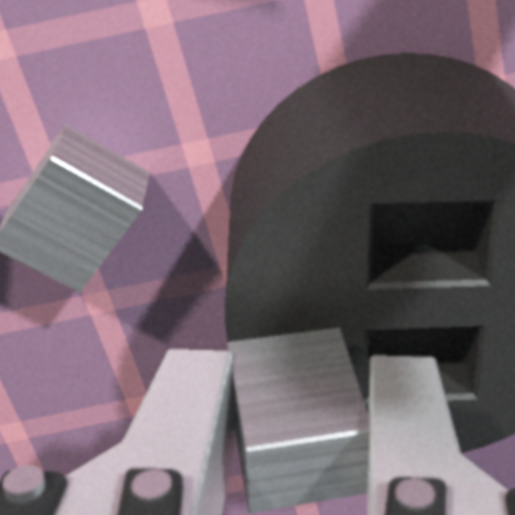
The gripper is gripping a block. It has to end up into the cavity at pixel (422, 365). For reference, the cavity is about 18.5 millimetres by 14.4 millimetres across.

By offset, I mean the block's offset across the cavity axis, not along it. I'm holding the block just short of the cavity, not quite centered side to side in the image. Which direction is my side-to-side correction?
Rightward.
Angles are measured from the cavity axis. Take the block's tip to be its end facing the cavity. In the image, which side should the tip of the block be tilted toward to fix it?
Right
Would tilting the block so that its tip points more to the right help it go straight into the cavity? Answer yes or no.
yes
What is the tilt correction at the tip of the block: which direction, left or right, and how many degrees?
Right, 7°
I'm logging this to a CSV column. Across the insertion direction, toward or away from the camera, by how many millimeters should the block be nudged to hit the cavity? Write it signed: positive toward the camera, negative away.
-8.0
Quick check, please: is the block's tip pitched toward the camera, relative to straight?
Yes
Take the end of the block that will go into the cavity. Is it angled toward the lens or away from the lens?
Toward the lens
